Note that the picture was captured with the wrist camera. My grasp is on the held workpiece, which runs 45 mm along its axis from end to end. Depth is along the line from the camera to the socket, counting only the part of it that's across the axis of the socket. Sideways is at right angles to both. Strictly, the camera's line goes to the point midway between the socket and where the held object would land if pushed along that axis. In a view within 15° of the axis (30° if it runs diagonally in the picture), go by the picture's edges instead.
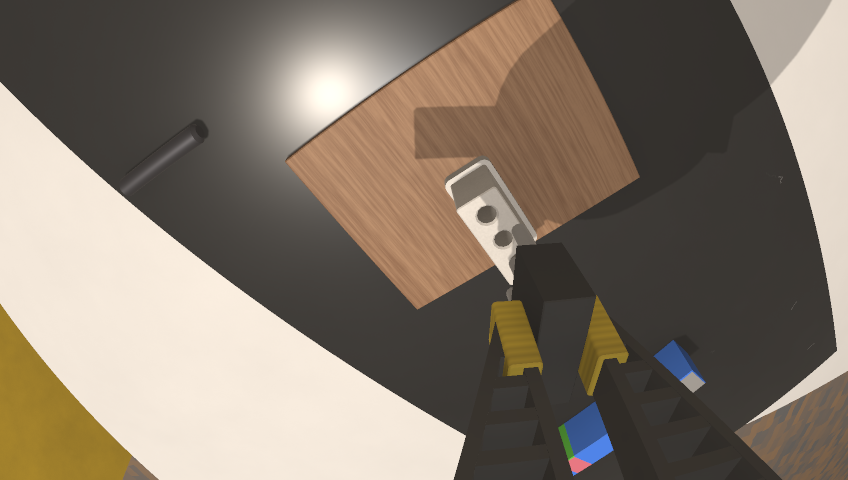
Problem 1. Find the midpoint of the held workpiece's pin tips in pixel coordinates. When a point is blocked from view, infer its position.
(515, 262)
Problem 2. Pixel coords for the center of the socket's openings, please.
(504, 239)
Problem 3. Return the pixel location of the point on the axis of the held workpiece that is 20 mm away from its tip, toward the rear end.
(532, 299)
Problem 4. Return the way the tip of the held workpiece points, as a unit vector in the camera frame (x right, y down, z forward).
[-0.08, -0.49, 0.87]
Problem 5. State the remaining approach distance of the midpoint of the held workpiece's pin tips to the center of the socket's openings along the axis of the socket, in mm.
16.8 mm
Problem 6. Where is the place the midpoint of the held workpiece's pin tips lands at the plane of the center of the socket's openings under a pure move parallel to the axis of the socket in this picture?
(505, 236)
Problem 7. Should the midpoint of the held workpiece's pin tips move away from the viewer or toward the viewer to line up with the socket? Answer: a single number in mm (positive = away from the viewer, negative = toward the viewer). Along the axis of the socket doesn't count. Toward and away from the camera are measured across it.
+0.9
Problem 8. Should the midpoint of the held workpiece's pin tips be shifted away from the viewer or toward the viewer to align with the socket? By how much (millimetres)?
0.9 mm away
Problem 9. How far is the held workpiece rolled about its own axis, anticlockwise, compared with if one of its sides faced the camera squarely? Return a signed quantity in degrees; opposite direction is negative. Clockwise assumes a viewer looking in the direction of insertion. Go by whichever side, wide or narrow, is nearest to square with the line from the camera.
-25
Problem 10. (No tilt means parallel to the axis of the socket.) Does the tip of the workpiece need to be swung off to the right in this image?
Yes.
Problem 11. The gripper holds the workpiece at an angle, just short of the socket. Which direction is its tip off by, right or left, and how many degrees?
Left, 2 degrees
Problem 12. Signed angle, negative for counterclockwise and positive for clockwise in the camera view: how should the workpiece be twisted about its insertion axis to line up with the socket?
-33°
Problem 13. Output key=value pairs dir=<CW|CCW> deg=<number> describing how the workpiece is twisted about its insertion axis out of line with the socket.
dir=CW deg=33
